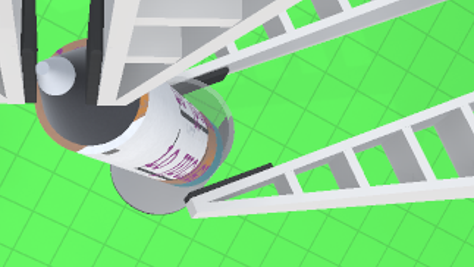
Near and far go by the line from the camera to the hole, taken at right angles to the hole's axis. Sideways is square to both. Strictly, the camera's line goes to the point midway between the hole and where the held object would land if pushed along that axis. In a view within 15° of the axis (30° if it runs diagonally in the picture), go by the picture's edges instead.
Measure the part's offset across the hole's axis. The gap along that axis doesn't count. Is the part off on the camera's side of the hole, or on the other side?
the camera's side
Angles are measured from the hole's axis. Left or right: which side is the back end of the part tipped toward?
Left
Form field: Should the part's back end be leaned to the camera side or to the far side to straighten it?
The back end should be leaned 16° to the far side.
